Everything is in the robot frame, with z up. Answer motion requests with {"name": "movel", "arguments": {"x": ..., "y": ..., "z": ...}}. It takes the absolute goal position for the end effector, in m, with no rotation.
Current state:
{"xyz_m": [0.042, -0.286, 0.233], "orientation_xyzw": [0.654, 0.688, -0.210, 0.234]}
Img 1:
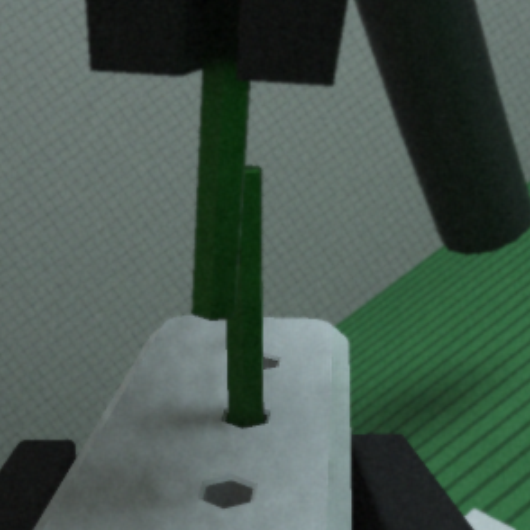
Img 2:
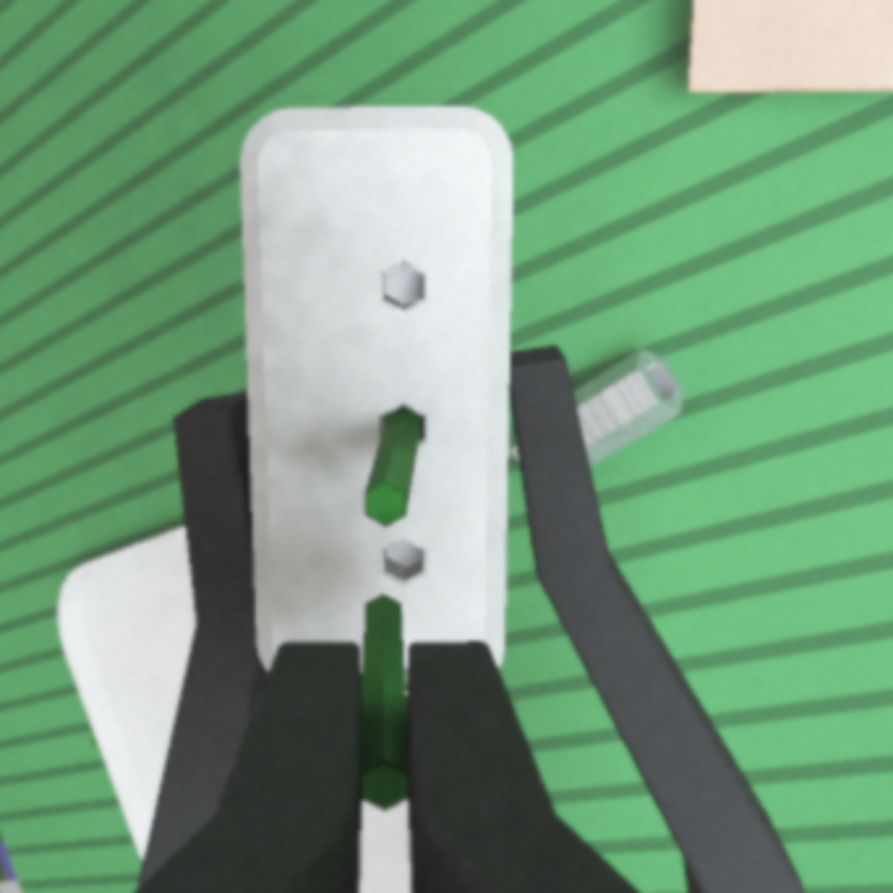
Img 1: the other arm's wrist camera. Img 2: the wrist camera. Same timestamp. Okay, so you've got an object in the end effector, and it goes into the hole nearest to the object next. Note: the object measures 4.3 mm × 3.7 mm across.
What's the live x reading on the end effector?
0.042 m
